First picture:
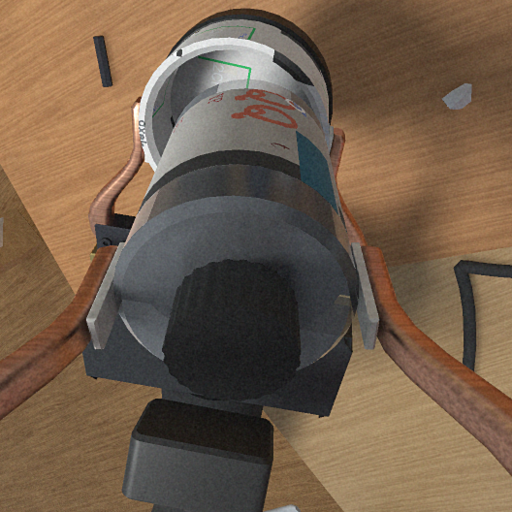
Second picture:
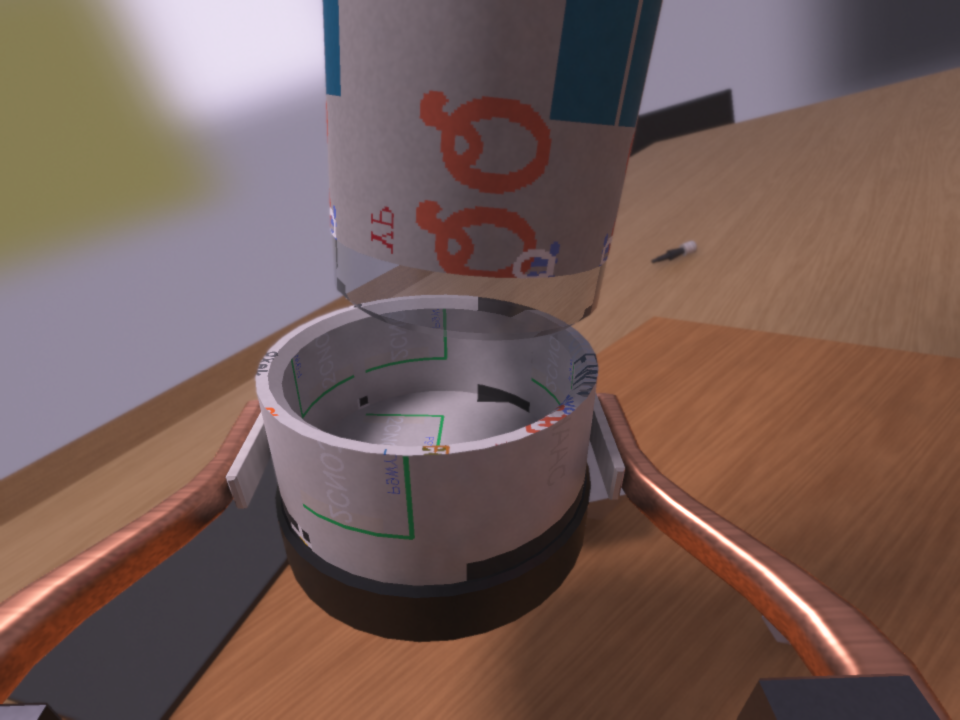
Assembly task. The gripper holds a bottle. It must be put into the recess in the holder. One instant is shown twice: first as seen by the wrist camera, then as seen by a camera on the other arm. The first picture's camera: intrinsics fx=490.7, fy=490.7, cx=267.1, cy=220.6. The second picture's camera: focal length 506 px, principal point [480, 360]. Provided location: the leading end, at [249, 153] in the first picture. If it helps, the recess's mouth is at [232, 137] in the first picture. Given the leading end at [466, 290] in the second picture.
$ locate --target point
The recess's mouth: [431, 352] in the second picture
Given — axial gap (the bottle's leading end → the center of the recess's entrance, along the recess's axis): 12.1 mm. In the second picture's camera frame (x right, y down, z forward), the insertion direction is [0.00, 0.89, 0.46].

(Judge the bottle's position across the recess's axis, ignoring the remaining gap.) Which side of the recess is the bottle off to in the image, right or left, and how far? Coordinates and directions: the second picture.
Right, 7.0 mm
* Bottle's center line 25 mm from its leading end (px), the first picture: [245, 194]
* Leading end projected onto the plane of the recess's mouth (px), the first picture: [253, 137]
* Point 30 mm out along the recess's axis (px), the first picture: [215, 180]
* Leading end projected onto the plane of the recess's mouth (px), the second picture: [467, 349]

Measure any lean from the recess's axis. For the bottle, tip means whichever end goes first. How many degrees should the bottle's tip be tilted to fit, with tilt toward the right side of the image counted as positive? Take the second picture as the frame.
5.3°

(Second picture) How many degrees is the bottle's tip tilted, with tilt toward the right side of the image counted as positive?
-5.3°

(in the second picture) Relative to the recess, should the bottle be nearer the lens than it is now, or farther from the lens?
Nearer

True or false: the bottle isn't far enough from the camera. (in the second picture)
False
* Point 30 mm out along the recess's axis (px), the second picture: [423, 189]
